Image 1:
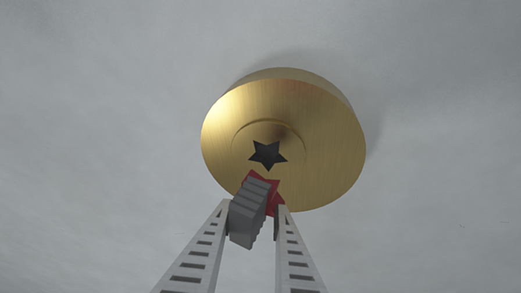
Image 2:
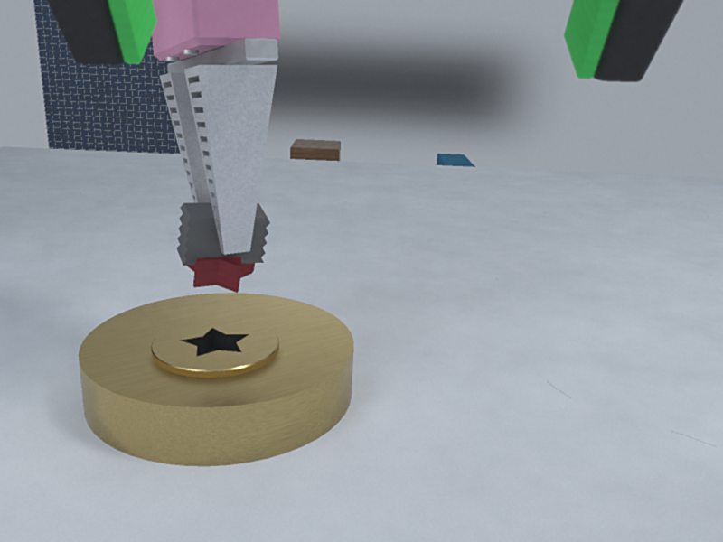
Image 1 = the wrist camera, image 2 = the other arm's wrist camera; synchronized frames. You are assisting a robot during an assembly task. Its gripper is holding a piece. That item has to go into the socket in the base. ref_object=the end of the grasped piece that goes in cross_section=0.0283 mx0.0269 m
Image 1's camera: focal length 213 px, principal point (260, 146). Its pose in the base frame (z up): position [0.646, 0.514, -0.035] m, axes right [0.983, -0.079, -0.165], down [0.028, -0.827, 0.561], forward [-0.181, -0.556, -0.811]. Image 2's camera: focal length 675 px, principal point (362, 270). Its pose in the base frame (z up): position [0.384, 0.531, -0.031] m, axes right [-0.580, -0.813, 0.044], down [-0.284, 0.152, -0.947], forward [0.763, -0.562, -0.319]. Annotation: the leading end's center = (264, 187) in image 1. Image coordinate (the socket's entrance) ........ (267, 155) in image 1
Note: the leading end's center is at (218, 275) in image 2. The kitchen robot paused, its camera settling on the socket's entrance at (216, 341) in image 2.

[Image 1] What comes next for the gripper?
Swing the piece's back end 14.3° to the right and 4.9° toward the viewer, pivoting on its leading end. Twist it 10.0° anticlockwise, as seen from its back end. Shift the piece 3 mm to the left and 2 mm toward the viewer. Then guide it straight in.
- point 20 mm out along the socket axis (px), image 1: (262, 174)
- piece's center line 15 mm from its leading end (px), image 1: (252, 207)
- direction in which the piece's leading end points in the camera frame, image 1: [0.41, -0.55, 0.72]
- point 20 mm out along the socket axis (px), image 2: (214, 296)
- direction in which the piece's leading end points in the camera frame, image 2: [-0.21, 0.84, 0.49]
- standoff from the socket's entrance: 28 mm
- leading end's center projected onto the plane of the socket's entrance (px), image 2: (219, 338)
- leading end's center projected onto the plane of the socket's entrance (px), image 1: (270, 158)

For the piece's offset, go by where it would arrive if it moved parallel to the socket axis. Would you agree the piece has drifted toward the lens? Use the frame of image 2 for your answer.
No

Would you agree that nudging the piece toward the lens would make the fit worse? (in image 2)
No
